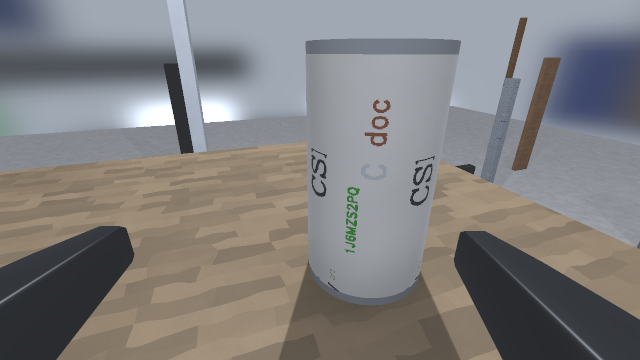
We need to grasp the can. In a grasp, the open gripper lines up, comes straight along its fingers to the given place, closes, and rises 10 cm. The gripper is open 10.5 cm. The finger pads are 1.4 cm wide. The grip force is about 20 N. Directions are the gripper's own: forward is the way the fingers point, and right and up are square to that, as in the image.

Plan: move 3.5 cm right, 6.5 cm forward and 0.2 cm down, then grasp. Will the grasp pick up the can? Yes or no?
Yes

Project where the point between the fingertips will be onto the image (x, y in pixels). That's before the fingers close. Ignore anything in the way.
[370, 173]

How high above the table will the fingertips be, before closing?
5.9 cm

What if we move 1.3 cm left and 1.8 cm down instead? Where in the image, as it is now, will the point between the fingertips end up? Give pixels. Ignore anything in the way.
[257, 285]

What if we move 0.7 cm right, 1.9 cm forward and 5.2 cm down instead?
[315, 314]

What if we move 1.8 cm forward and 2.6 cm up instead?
[296, 148]

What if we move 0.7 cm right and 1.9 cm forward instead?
[314, 213]

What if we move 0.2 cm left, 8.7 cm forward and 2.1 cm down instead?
[304, 187]

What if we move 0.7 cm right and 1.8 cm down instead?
[315, 287]

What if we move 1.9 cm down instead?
[294, 289]

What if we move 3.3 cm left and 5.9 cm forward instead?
[239, 173]
